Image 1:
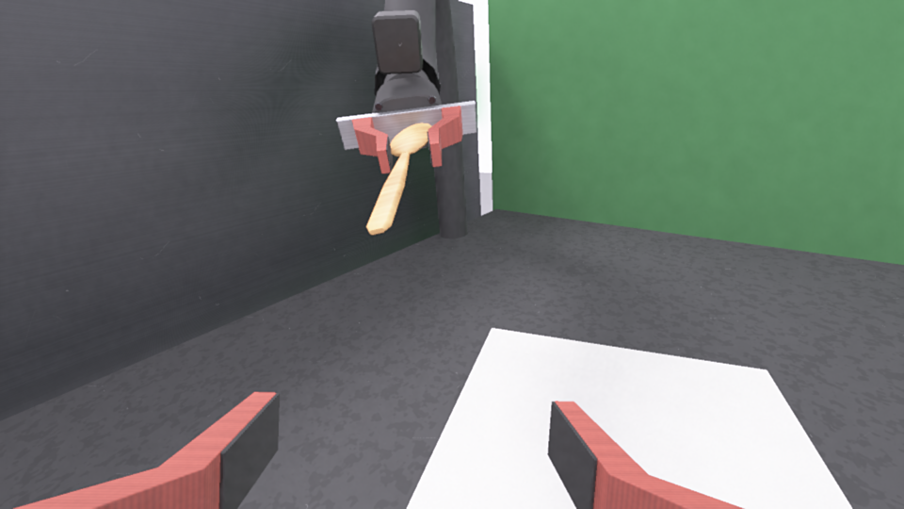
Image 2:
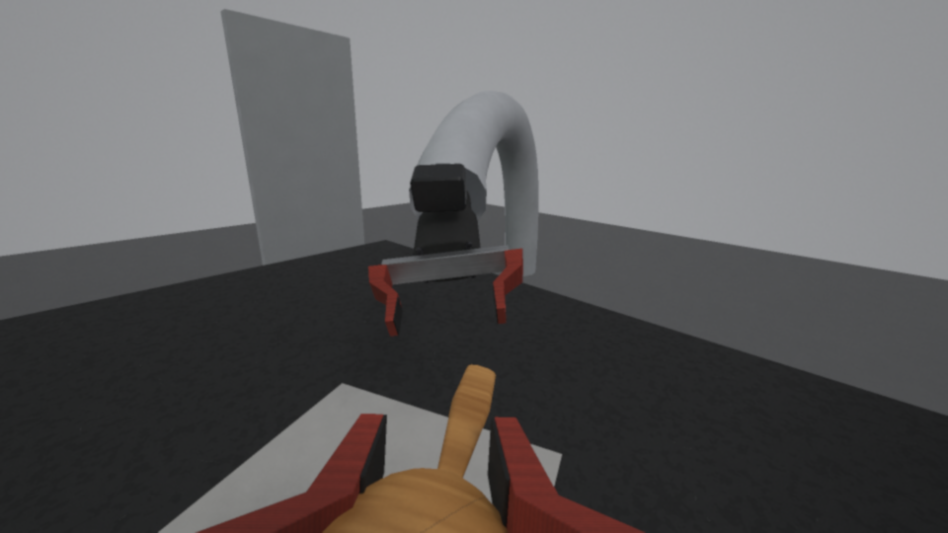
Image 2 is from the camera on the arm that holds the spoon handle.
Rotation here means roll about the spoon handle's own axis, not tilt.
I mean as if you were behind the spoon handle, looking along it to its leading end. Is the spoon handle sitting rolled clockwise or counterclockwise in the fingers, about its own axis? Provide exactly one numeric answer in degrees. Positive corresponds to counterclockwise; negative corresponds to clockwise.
-13
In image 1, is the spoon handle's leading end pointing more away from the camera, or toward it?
Toward
